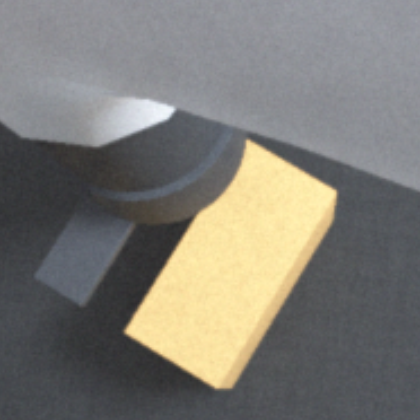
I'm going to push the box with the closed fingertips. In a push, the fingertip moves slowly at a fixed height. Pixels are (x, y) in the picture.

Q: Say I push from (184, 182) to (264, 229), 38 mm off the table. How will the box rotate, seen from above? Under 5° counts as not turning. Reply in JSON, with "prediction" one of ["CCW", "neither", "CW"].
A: {"prediction": "CW"}
